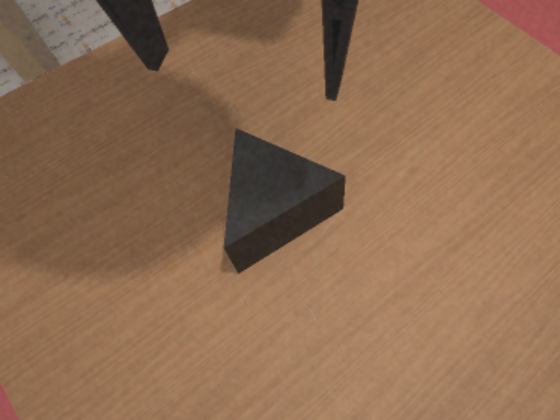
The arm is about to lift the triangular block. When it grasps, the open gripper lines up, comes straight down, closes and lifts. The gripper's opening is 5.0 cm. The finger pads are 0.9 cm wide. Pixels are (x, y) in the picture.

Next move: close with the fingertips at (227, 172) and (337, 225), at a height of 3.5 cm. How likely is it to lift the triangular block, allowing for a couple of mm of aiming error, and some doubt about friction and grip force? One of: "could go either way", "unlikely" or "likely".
unlikely
